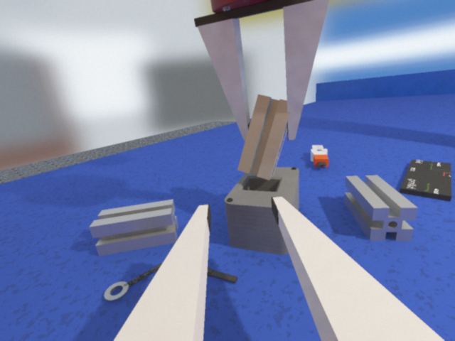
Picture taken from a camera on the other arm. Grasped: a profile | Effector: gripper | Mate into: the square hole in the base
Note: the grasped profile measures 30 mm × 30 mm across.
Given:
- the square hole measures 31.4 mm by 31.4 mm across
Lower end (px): x=256, y=172
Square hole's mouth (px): x=261, y=183
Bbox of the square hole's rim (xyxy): [240, 176, 280, 190]
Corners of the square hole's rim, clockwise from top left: x=249, y=176, x=280, y=177, x=275, y=190, x=240, y=188
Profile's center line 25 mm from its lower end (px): x=263, y=147
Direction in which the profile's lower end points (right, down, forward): [-0.25, 0.95, 0.21]
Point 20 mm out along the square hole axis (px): x=259, y=162
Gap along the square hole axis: 8 mm
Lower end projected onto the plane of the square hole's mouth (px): x=256, y=180
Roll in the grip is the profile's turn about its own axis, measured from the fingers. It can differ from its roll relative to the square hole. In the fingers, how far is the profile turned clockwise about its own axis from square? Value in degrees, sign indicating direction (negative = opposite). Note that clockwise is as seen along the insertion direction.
-2
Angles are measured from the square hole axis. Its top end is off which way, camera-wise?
Away from the camera.
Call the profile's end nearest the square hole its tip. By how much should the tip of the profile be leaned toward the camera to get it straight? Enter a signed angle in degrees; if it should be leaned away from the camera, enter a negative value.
-9°
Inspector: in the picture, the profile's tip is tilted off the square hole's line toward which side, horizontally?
Left
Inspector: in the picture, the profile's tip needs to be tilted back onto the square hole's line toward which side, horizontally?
Right
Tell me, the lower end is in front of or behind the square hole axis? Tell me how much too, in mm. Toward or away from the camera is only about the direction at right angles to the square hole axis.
Unclear from this view: somewhere between 2 mm behind and 13 mm behind. I'd look again from closer, or from another side.
